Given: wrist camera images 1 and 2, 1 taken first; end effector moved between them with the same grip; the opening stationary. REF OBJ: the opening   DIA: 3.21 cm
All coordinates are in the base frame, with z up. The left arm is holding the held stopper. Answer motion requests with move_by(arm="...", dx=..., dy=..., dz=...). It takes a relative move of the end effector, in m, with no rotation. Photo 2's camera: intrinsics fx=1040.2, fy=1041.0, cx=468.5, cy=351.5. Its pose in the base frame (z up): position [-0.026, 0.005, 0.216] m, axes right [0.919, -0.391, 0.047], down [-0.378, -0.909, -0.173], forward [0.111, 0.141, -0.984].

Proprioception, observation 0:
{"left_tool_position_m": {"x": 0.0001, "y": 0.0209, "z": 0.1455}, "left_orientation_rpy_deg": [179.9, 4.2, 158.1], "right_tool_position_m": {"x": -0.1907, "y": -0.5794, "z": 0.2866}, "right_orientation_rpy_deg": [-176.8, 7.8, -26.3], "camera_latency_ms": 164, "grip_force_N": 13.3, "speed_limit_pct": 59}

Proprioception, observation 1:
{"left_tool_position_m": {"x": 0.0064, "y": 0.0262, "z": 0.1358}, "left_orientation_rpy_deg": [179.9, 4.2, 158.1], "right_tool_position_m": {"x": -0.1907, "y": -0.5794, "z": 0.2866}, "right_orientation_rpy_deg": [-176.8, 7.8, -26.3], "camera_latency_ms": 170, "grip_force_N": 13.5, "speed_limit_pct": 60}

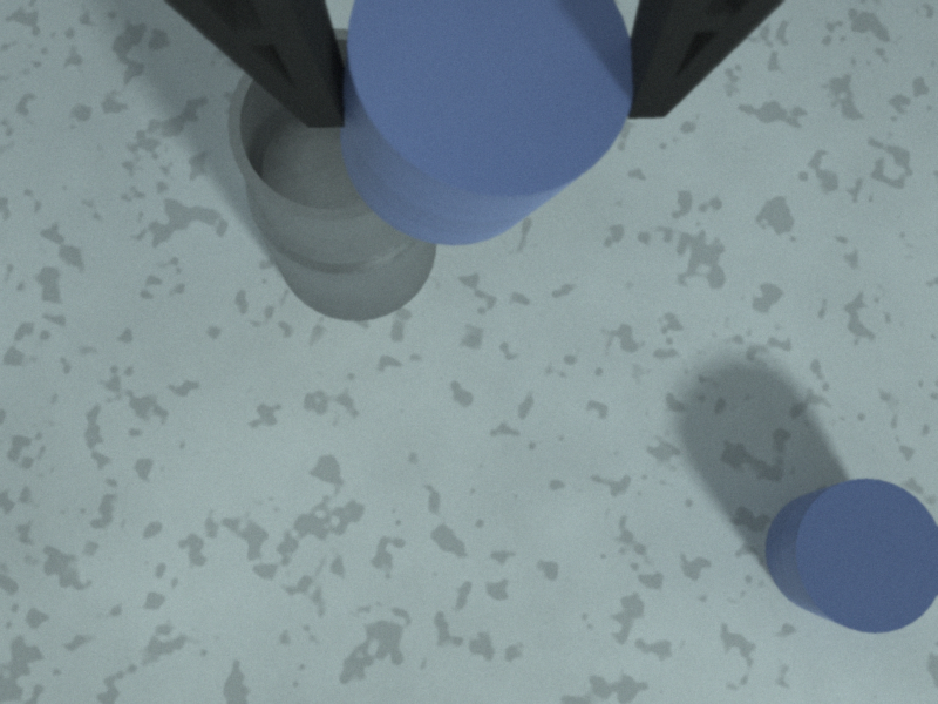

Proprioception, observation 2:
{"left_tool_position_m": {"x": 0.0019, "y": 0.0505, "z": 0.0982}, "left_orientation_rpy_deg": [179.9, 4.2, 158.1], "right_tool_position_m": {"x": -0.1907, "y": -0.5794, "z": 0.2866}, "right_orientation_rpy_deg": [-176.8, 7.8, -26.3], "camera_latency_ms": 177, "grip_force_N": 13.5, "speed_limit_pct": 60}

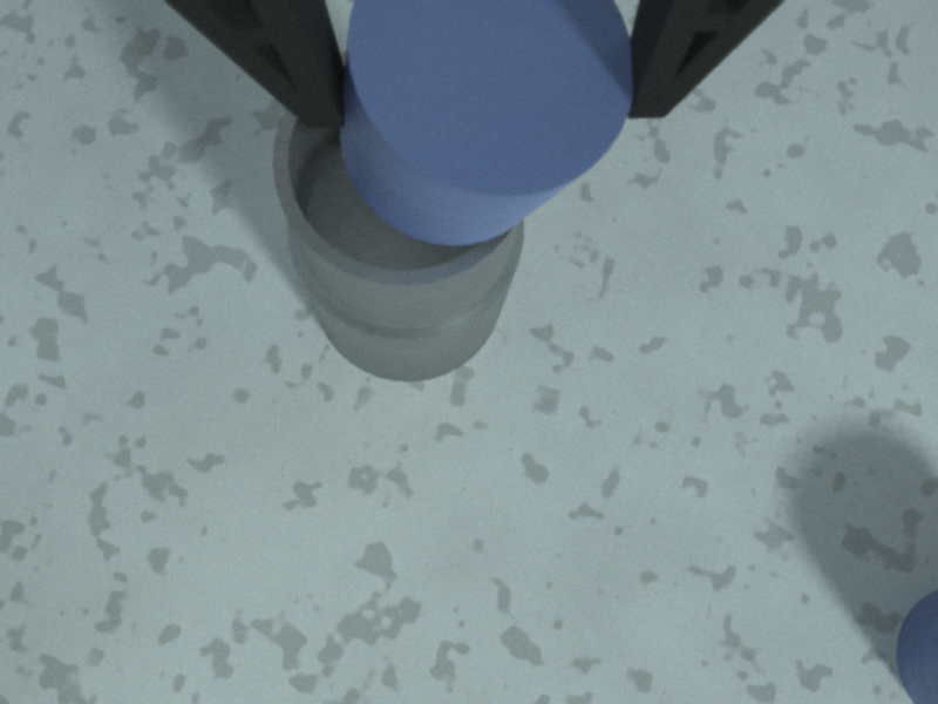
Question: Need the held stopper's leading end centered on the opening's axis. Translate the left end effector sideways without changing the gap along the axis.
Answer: move_by(arm="left", dx=-0.0060, dy=0.0014, dz=0.0000)
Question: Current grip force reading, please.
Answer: 13.5 N
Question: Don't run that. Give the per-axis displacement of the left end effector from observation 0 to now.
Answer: {"x": 0.0018, "y": 0.0296, "z": -0.0473}
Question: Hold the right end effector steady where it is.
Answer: move_by(arm="right", dx=0.0000, dy=0.0000, dz=0.0000)
